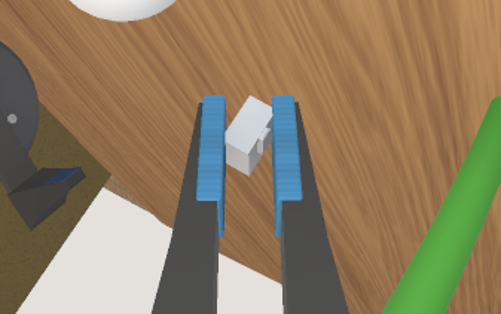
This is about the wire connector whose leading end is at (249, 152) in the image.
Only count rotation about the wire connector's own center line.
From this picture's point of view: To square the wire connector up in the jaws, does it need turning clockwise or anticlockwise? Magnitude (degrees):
Anticlockwise, 31 degrees
